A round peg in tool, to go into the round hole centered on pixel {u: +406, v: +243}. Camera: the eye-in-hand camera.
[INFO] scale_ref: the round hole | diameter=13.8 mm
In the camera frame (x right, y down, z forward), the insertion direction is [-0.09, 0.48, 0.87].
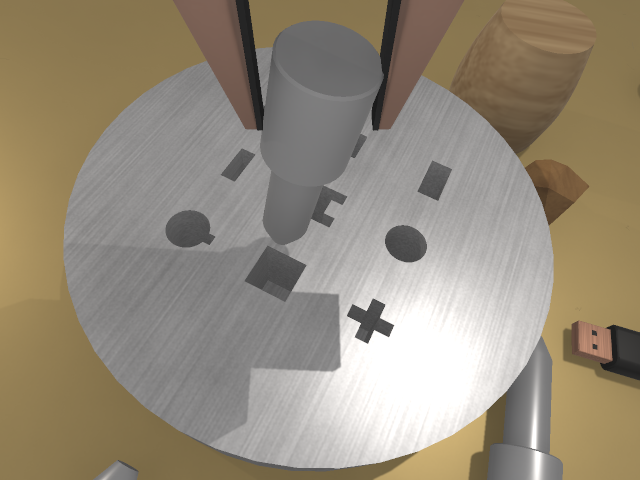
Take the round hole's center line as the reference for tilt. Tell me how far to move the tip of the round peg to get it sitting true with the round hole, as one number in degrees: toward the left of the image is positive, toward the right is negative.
-6°
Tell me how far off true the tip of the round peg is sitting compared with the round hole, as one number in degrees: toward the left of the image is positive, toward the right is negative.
6°
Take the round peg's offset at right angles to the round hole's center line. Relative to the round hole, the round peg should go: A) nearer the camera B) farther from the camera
B
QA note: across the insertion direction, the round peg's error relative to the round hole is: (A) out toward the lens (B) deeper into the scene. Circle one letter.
A
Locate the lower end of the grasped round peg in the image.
x=282, y=235
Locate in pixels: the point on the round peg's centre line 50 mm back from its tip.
x=315, y=112
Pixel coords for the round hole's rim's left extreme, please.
x=385, y=237
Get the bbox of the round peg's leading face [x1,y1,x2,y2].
[270, 225, 293, 244]
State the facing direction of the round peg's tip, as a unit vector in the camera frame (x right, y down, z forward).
[-0.20, 0.46, 0.86]
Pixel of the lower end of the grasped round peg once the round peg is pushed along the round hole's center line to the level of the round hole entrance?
x=281, y=246
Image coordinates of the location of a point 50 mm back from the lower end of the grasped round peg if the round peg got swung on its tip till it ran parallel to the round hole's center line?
x=288, y=107
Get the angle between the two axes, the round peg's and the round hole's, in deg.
6°
